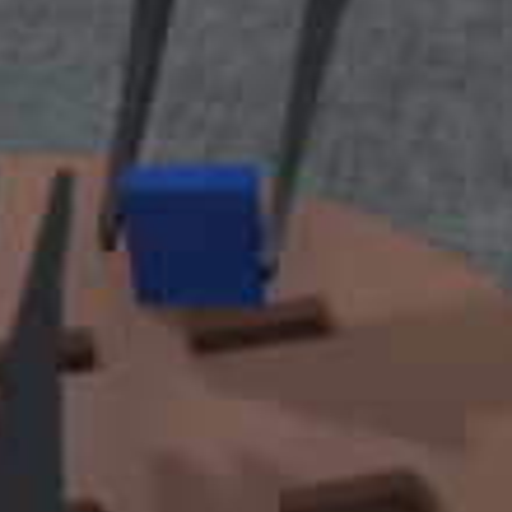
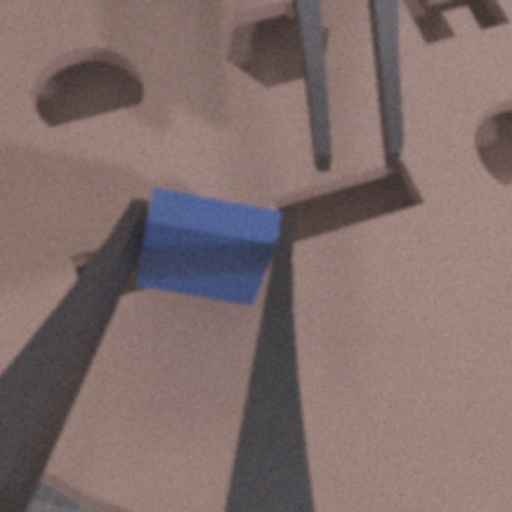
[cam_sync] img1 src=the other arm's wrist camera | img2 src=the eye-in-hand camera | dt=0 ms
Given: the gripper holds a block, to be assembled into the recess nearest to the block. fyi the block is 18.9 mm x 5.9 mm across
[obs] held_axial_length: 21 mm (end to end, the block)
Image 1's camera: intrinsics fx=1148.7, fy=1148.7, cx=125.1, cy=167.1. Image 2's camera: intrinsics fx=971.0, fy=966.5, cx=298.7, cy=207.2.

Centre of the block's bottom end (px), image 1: (202, 293)
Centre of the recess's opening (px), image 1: (261, 324)
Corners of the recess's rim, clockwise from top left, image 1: (176, 314), (321, 295), (346, 334), (195, 356)
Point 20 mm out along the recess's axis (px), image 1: (272, 208)
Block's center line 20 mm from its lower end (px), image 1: (188, 181)
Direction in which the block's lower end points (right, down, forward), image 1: [0.14, 0.84, 0.53]
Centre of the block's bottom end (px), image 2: (197, 280)
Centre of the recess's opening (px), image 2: (145, 261)
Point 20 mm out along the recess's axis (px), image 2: (135, 202)
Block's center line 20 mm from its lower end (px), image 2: (214, 218)
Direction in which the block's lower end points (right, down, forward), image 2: [-0.21, 0.52, 0.83]
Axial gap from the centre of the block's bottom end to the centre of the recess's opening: 1.7 mm
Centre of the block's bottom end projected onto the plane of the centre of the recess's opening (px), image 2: (197, 284)
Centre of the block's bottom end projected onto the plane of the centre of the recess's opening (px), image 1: (202, 302)

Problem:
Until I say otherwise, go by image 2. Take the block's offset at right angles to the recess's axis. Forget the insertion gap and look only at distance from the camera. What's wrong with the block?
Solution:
Too close to the camera.

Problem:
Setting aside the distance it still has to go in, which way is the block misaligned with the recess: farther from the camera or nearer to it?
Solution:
Nearer

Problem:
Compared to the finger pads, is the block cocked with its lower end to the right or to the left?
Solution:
Left

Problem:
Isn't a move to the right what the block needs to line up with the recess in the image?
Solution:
No

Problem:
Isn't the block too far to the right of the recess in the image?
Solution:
Yes

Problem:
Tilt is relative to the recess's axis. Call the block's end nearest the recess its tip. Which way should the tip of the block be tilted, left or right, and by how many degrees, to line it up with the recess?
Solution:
Right, 9 degrees

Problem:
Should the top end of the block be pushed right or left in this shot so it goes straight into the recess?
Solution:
Left.

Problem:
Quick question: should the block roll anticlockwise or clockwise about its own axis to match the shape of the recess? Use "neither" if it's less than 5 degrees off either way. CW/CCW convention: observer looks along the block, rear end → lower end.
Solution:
Anticlockwise

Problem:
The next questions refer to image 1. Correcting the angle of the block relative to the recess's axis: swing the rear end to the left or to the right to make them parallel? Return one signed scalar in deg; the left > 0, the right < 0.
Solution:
-9

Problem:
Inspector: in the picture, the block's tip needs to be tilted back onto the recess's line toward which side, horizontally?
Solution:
Left
